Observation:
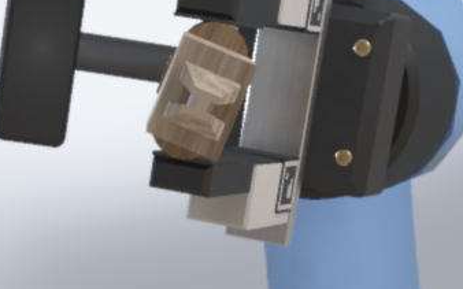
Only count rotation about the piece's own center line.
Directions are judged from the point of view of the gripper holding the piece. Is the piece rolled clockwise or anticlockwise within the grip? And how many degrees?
anticlockwise, 14°
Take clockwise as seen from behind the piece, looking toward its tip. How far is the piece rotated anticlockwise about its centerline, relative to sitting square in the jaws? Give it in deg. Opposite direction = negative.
14
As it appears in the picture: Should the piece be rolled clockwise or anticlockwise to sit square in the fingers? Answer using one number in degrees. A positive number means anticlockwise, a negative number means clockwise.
14
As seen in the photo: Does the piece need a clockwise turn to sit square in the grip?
no
